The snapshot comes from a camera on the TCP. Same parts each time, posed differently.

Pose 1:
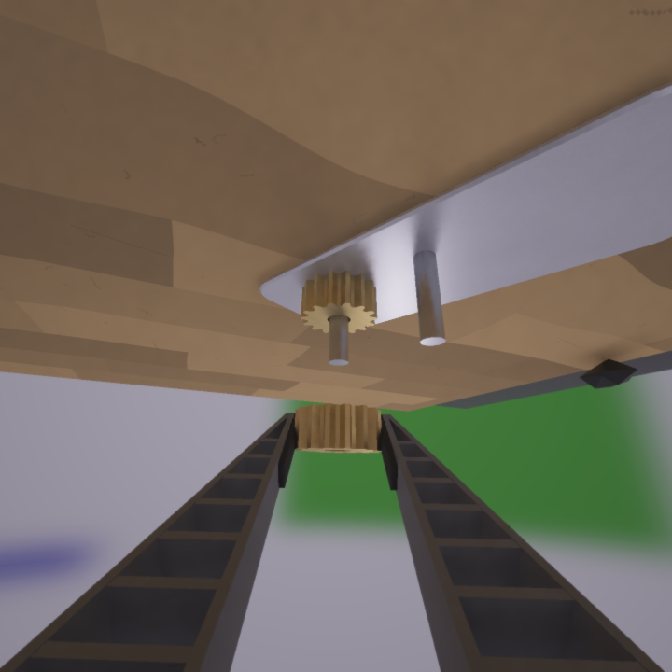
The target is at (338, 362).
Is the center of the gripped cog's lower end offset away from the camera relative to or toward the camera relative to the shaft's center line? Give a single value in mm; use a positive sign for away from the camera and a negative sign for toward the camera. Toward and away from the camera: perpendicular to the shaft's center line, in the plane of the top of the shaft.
0
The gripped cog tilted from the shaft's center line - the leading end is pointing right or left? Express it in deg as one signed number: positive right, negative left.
0

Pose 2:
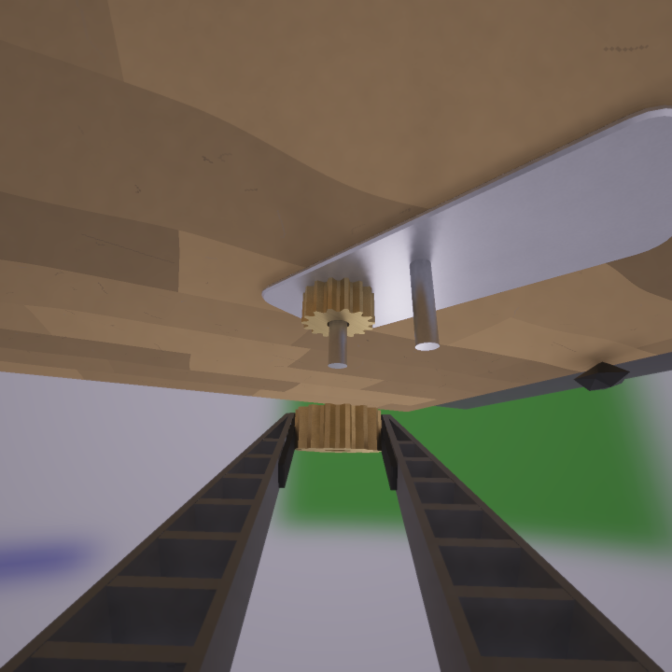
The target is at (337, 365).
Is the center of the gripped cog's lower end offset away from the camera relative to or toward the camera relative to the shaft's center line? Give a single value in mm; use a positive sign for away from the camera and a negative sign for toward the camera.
-6
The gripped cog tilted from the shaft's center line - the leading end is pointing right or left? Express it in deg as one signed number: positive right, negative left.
0

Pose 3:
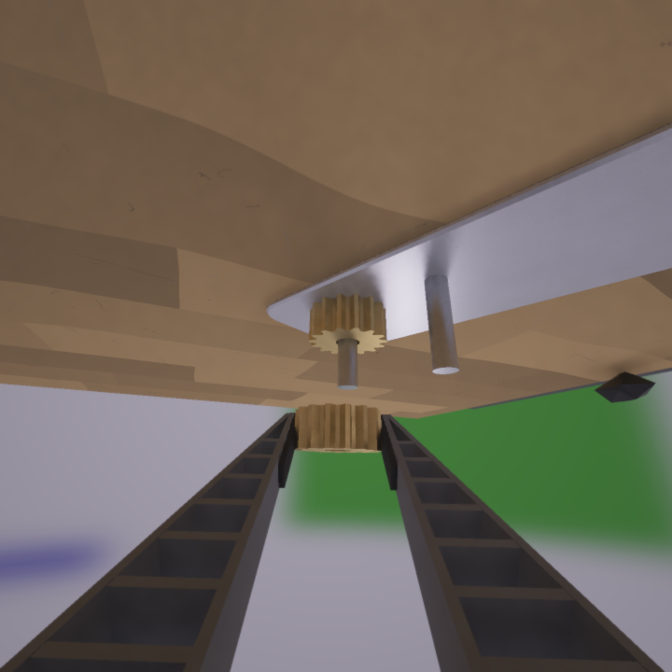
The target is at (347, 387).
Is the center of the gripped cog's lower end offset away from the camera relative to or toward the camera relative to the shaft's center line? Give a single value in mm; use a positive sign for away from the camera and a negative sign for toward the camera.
-1
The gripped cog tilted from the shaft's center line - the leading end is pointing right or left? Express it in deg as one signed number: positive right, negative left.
0

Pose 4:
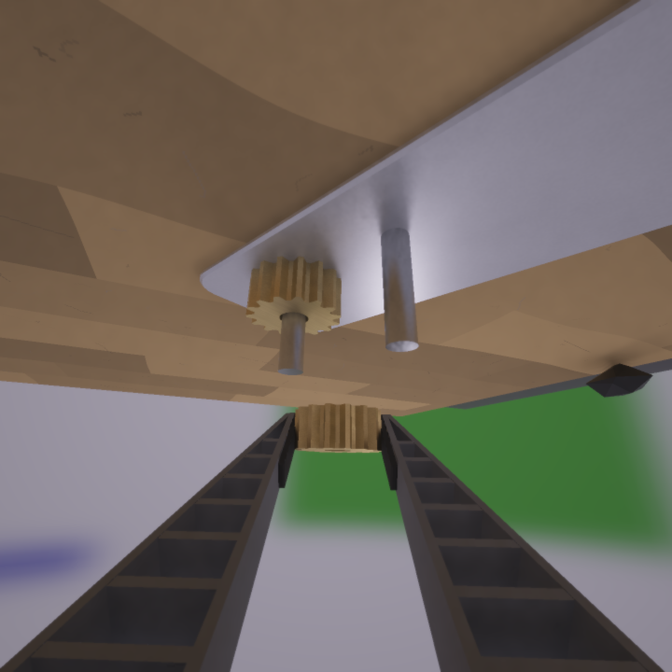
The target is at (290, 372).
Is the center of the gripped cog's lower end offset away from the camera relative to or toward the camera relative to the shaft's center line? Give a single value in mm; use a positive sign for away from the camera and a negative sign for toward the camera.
25
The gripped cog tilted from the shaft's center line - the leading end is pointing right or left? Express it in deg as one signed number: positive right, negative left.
0

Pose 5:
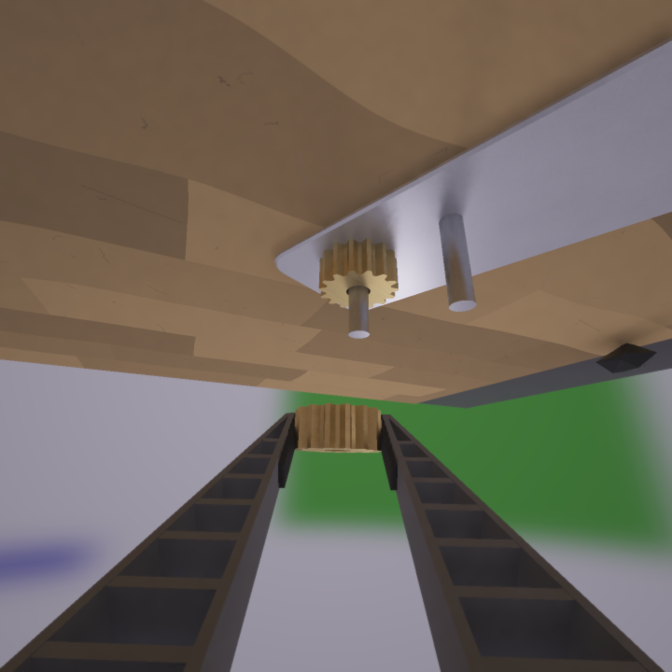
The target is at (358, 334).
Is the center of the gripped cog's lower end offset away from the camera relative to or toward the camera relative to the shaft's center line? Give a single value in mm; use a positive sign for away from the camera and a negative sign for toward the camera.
9
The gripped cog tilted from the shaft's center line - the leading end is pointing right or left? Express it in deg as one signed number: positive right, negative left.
0

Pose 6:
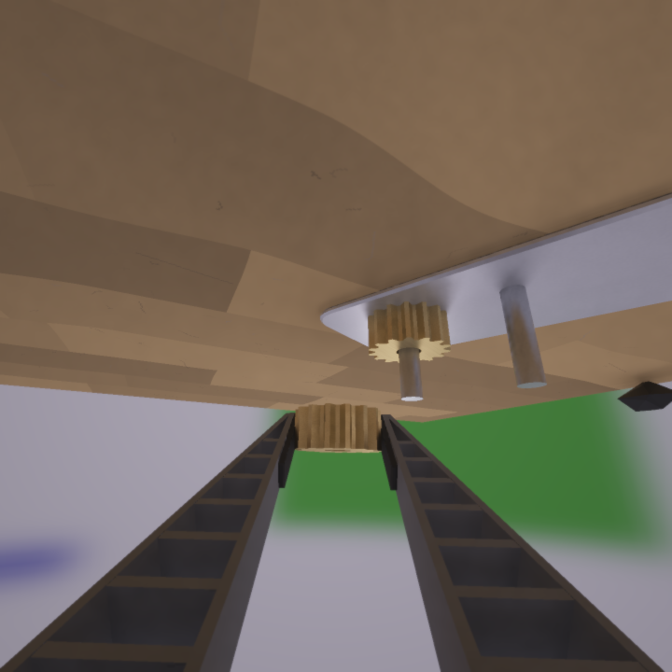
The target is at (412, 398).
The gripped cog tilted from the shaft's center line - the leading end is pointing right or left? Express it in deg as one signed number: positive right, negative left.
0

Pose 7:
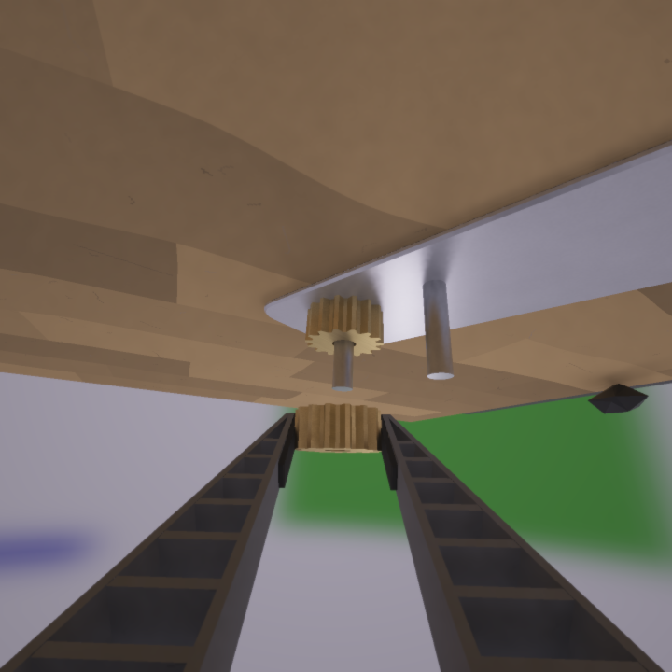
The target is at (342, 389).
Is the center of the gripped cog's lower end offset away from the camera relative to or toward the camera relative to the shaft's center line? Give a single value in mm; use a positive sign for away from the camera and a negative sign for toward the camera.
-1
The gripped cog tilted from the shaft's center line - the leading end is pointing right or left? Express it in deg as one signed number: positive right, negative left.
-2

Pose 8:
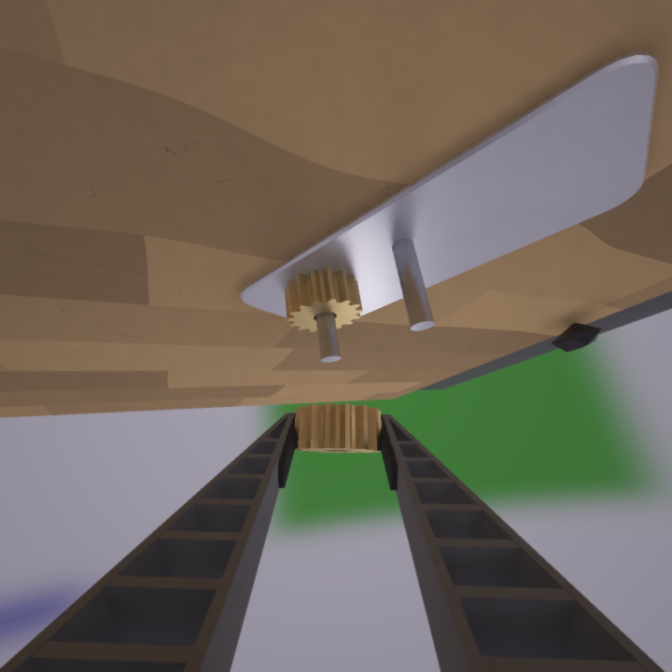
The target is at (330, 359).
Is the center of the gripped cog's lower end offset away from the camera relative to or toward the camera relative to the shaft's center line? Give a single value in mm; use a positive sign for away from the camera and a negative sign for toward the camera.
0
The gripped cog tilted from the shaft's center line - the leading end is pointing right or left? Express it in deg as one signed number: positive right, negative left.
9
